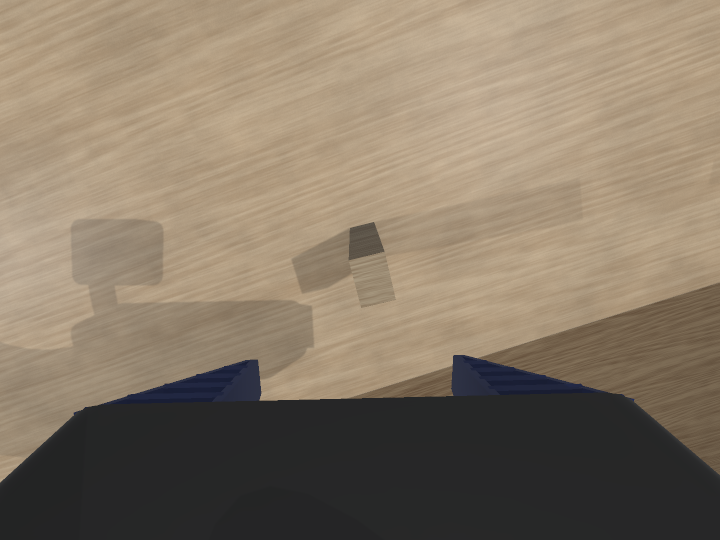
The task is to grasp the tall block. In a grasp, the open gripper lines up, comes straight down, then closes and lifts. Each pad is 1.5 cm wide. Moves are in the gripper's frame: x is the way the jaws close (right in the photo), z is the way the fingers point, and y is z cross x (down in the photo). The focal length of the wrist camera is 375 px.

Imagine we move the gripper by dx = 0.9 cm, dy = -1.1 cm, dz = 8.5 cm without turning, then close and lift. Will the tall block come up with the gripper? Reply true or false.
false

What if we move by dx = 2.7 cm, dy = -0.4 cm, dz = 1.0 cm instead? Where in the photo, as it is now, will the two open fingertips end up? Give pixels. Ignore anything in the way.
[331, 353] and [512, 349]

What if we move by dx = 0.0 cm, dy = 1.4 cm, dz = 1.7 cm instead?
[272, 383] and [441, 379]

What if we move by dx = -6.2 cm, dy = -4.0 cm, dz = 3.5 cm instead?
[130, 255] and [298, 252]

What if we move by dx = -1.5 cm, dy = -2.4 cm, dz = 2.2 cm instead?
[231, 298] and [406, 294]
